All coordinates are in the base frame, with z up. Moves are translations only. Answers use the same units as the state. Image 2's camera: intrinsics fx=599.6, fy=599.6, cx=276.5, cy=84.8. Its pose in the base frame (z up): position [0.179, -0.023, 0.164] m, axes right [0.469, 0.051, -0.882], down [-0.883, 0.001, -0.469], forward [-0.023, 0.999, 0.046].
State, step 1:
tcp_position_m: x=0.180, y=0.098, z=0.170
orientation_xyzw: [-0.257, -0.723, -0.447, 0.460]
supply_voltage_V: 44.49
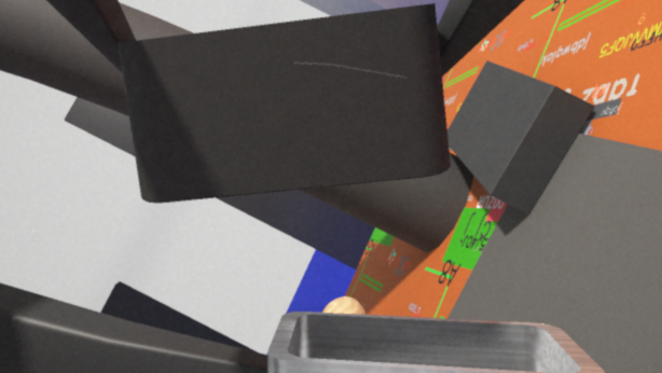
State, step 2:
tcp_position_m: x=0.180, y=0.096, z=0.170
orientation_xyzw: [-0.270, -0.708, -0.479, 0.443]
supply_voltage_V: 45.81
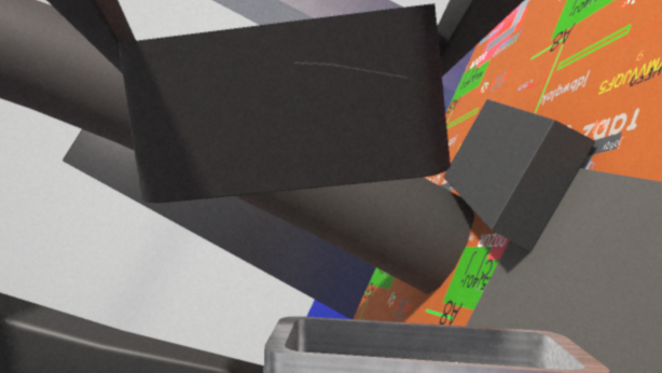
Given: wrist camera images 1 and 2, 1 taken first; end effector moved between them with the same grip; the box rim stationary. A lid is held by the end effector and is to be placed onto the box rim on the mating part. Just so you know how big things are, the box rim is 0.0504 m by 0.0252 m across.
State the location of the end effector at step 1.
x=0.180, y=0.098, z=0.170
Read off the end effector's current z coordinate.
0.170
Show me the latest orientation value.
[-0.270, -0.708, -0.479, 0.443]
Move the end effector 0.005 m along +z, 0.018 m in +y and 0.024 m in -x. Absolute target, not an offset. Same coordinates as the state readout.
x=0.156, y=0.114, z=0.175
